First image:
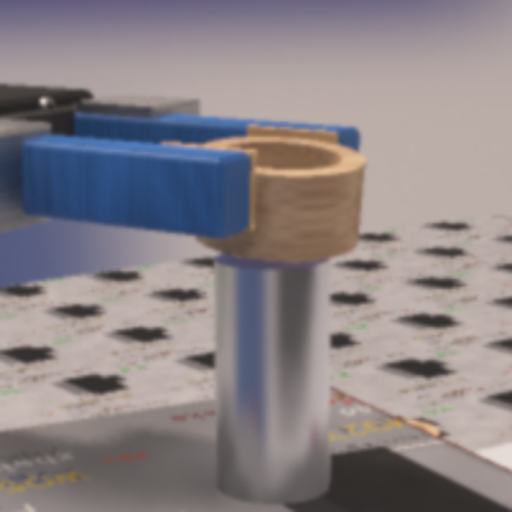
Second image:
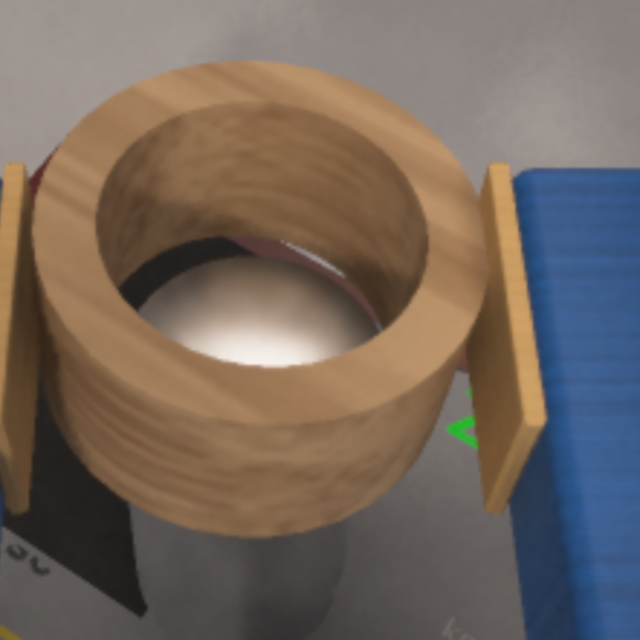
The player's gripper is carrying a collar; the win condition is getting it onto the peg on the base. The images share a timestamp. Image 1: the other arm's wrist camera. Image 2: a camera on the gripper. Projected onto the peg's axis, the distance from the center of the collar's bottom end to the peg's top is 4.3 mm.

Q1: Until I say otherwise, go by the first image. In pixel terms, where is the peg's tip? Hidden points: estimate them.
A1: (271, 258)
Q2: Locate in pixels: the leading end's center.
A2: (275, 237)
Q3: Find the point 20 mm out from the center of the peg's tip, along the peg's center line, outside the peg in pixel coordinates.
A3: (271, 166)
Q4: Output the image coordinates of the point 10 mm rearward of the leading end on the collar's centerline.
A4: (278, 193)
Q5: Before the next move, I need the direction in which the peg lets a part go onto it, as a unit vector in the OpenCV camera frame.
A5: [0.03, 0.97, 0.25]
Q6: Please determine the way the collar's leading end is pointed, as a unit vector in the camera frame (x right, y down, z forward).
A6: [-0.02, 0.94, 0.35]
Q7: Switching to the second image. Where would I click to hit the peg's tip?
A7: (253, 375)
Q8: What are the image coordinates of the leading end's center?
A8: (243, 351)
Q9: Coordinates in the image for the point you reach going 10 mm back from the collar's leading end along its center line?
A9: (253, 286)
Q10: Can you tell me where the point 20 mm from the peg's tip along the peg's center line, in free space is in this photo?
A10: (263, 263)
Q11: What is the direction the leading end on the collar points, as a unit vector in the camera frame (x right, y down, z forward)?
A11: [-0.07, 0.61, 0.79]
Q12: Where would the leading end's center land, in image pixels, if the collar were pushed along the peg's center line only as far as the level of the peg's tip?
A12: (241, 373)
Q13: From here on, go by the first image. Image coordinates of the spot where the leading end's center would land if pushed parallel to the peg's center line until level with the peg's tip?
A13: (275, 257)
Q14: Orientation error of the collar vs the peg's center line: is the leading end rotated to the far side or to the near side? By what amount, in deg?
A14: 6° to the far side
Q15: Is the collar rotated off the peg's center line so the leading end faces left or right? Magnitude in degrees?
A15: 4° left
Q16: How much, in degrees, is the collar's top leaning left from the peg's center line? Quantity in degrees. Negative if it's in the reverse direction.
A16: -4
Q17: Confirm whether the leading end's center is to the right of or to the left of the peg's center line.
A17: Right
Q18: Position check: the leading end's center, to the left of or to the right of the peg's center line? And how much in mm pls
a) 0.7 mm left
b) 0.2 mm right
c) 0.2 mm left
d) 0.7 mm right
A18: d
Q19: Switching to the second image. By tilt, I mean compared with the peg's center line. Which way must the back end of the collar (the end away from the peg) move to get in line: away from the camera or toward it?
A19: Toward it
